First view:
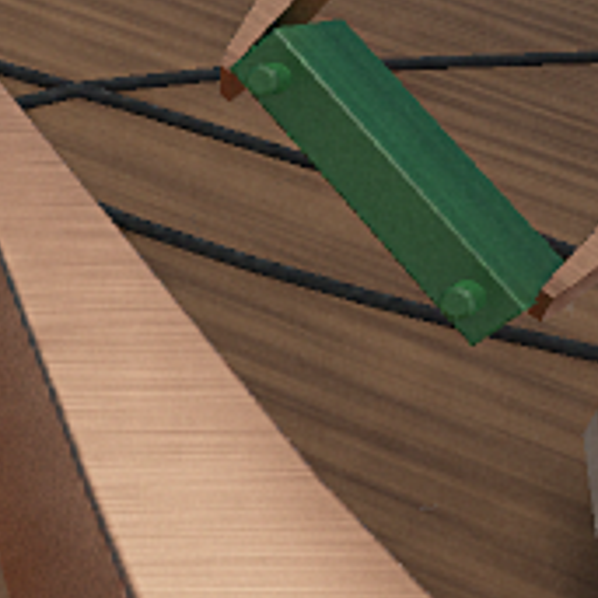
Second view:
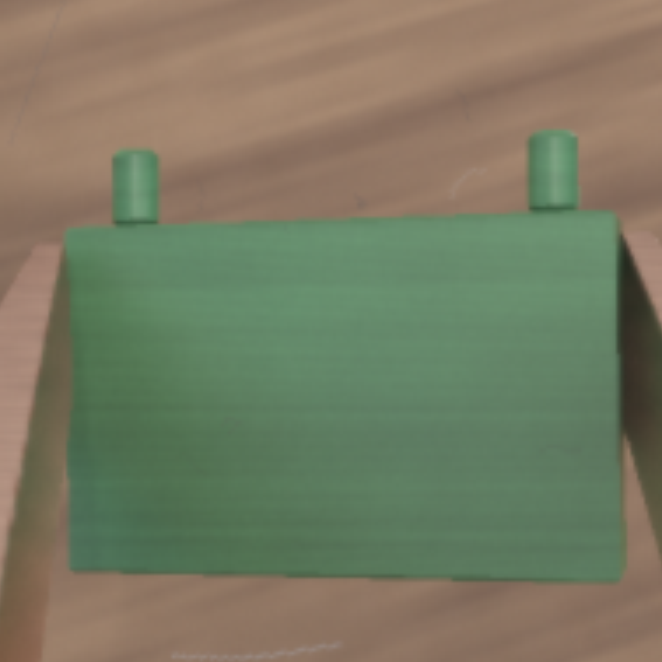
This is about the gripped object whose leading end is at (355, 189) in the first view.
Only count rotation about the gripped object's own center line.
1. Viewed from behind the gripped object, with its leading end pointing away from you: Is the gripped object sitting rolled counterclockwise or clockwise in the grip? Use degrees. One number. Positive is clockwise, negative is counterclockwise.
-14.1
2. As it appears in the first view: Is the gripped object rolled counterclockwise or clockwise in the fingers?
clockwise
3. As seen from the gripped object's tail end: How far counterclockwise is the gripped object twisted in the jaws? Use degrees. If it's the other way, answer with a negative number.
14.1
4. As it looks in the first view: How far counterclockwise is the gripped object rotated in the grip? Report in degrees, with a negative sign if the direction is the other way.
-14.1
